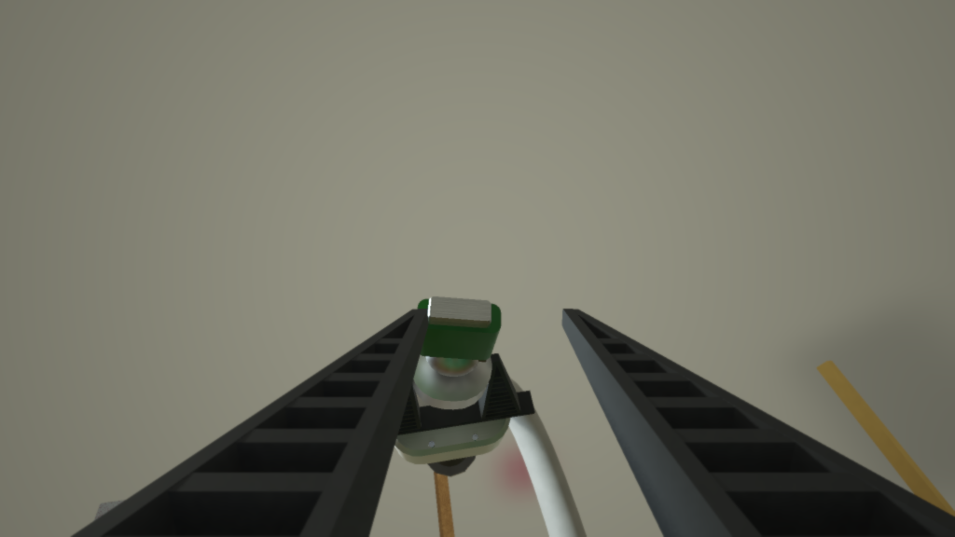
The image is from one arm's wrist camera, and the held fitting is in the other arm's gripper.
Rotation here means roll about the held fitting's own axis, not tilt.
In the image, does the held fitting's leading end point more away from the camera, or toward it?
toward
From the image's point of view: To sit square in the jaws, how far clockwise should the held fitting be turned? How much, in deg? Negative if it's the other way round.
-11
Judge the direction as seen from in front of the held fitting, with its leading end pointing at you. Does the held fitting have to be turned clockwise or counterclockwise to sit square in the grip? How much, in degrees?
11° counterclockwise
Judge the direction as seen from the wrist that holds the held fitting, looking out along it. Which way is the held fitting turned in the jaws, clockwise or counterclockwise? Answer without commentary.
counterclockwise
